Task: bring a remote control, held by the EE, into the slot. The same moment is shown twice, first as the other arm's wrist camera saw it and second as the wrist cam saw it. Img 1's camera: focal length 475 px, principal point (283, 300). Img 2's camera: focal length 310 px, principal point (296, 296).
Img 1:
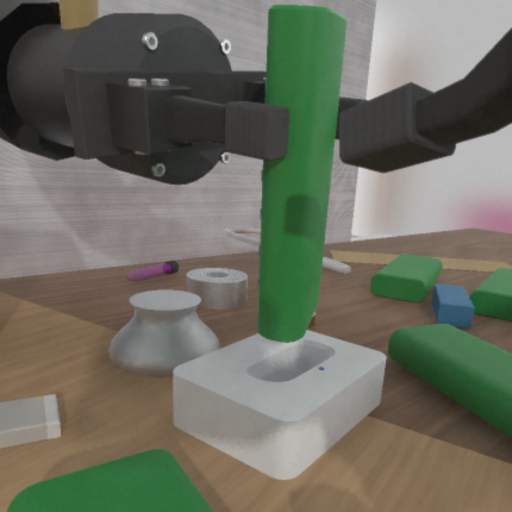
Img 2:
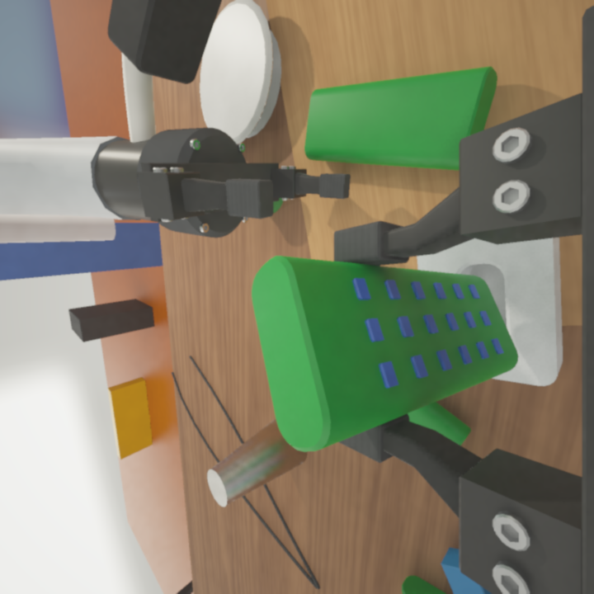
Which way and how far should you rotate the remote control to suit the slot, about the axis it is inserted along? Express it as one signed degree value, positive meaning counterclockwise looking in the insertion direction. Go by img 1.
-21.8°
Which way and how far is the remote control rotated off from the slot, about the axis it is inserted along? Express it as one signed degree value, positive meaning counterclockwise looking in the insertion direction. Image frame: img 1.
+21.8°
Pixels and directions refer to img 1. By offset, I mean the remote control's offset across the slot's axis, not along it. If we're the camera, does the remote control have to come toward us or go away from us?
toward us
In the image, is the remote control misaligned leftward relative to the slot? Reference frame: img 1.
Yes
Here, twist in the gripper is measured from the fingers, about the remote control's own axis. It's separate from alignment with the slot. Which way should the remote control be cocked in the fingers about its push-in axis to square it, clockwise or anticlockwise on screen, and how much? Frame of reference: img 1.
clockwise, 21.8°
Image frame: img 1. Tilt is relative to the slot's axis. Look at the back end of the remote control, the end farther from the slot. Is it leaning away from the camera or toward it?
Toward it
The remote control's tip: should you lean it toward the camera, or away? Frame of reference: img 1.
toward
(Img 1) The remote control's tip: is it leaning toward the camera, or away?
away
